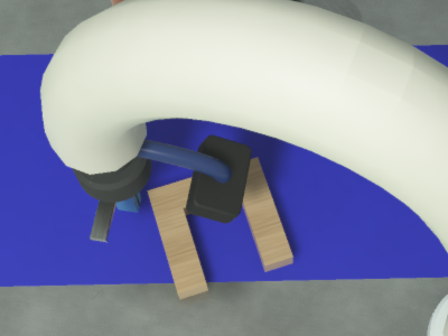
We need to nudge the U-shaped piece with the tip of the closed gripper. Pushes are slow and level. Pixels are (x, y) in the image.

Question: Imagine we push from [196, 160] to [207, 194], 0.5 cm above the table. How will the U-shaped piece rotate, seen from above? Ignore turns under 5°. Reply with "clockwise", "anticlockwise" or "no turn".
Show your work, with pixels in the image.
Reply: In the image, it goes mostly down.
The center of mass is at [217, 219].
The push's line passes through the center of mass.
Pushing down, through the center of mass, slides it with almost no turn.
Answer: no turn
